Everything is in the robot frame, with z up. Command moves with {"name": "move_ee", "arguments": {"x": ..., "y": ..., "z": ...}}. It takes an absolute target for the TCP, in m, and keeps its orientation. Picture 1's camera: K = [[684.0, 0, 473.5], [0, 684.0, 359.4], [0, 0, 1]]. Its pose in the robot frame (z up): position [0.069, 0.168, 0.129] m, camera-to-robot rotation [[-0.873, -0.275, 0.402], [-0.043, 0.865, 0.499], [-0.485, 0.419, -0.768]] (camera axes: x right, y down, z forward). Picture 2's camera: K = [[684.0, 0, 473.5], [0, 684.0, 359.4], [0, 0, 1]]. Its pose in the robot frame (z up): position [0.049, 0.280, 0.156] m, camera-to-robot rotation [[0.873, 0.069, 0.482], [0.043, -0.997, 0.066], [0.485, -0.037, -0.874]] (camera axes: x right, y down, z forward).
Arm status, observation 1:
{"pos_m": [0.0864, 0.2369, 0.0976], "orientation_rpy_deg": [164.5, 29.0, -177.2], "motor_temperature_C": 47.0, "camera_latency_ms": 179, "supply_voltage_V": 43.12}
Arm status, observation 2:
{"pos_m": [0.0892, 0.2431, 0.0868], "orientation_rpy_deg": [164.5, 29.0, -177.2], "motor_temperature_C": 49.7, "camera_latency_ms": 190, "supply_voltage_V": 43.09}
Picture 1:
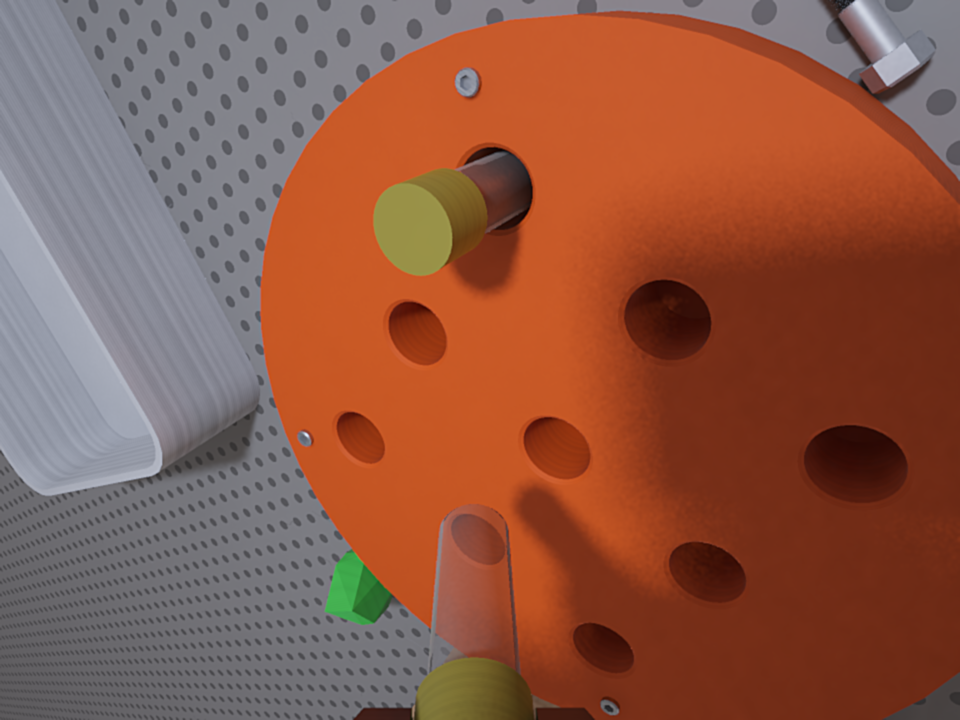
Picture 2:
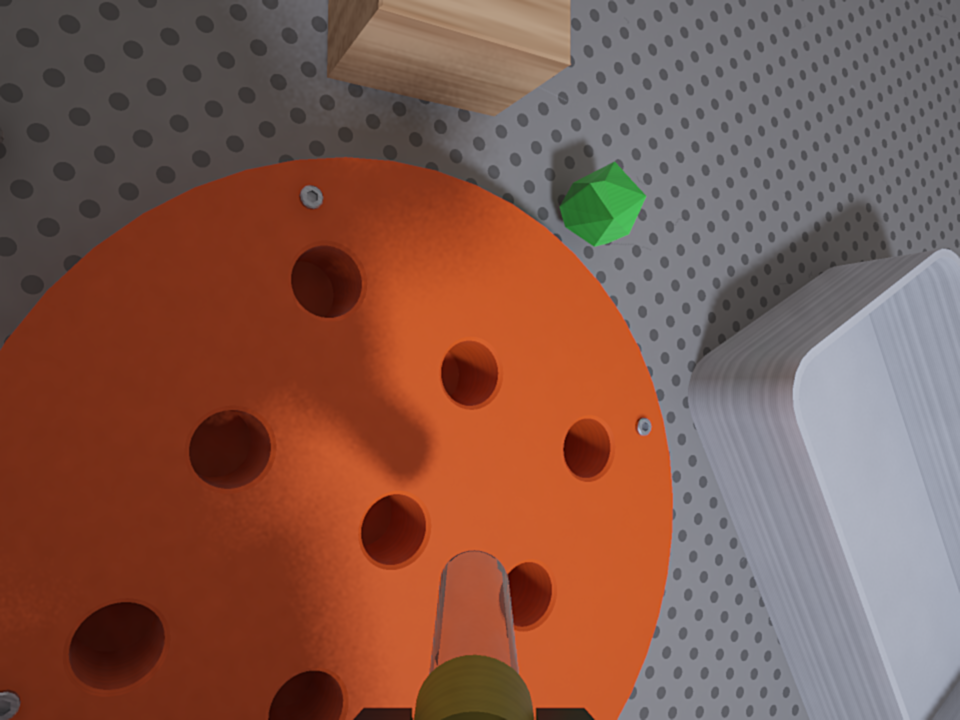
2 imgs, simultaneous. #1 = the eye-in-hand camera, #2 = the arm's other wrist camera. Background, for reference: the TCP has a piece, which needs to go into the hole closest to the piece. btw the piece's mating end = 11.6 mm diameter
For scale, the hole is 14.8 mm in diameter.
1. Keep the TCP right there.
{"name": "move_ee", "arguments": {"x": 0.0892, "y": 0.2431, "z": 0.0868}}
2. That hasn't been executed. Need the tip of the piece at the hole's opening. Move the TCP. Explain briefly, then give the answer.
Now at [0.0892, 0.2431, 0.0868]
Move by [-0.0015, 0.0030, -0.0312]
x: 0.0892 - 0.0015 = 0.0877
y: 0.2431 + 0.0030 = 0.2461
z: 0.0868 - 0.0312 = 0.0556
=> {"name": "move_ee", "arguments": {"x": 0.0877, "y": 0.2461, "z": 0.0556}}
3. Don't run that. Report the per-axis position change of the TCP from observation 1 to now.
[0.0028, 0.0062, -0.0108]
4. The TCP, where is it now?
[0.0892, 0.2431, 0.0868]
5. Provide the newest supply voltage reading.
43.09 V
